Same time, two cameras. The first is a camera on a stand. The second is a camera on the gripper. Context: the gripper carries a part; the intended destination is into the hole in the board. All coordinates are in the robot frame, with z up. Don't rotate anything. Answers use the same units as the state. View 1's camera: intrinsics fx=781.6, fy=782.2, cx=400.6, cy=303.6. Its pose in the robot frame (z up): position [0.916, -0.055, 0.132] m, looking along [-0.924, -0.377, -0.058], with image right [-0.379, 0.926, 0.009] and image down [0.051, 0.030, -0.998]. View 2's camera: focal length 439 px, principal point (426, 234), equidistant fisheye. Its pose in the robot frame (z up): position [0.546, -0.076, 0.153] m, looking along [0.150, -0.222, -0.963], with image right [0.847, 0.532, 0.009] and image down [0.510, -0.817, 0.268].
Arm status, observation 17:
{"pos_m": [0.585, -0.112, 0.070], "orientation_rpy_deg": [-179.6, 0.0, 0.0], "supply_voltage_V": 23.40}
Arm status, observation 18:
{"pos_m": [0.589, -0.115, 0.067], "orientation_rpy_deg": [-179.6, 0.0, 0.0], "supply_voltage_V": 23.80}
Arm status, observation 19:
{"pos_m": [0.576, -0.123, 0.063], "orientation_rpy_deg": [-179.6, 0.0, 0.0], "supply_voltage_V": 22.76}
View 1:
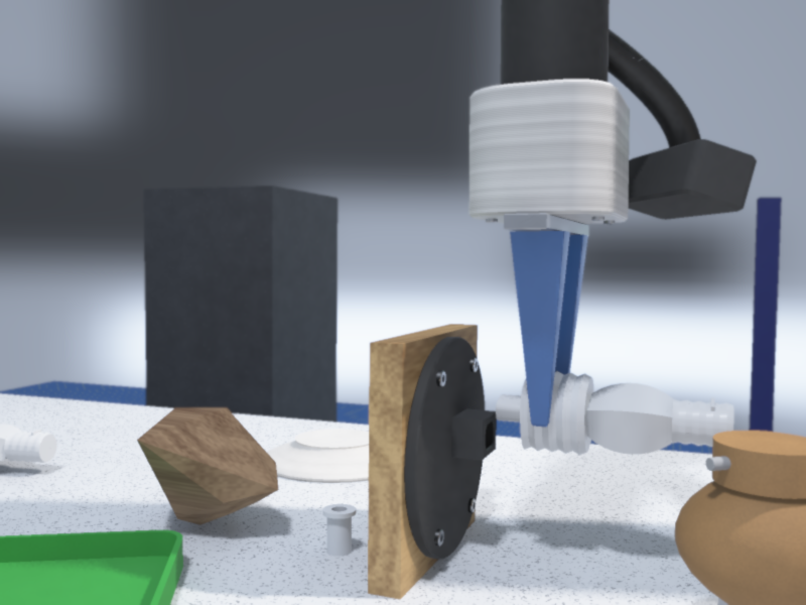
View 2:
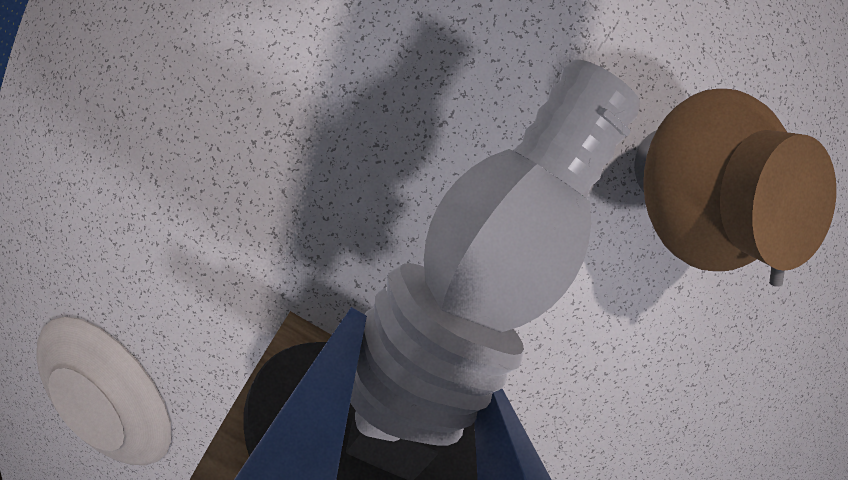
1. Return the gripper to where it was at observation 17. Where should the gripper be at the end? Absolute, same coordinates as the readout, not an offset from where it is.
[0.585, -0.112, 0.070]
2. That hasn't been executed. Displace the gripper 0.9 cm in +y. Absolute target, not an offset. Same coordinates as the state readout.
[0.576, -0.114, 0.063]
